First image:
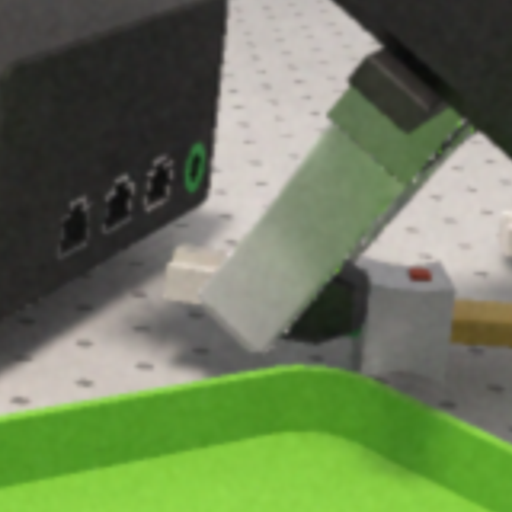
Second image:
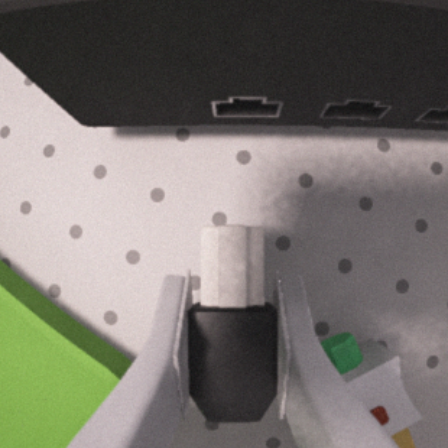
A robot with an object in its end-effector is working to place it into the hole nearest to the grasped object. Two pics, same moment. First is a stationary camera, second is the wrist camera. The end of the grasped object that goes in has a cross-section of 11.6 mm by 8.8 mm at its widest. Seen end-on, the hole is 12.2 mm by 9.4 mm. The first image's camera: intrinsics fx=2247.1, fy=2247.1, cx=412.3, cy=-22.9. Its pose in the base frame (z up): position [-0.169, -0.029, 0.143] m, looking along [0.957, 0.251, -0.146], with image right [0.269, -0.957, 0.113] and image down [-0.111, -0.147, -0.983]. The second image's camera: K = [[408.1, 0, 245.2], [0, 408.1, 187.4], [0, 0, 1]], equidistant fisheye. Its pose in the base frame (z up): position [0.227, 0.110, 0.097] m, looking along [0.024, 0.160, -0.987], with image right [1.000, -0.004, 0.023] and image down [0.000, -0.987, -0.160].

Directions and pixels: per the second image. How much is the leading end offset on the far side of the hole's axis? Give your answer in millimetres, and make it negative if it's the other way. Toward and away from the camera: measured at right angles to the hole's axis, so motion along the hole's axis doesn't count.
3.8
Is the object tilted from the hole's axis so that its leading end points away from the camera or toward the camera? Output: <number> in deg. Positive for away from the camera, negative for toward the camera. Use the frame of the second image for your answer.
1.9
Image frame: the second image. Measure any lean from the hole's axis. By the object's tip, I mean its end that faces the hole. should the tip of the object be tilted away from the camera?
no
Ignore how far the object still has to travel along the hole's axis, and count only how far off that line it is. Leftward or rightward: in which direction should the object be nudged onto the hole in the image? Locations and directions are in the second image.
Rightward
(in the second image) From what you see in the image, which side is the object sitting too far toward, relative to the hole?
The left
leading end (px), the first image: (175, 274)
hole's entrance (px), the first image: (74, 231)
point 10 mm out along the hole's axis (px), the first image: (121, 240)
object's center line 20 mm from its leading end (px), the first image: (273, 290)
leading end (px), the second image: (232, 227)
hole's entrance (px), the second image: (246, 109)
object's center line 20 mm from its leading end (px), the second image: (232, 330)
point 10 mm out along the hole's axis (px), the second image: (247, 158)
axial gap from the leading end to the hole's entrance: 22.8 mm
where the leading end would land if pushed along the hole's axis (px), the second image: (232, 115)
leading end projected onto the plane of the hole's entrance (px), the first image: (66, 253)
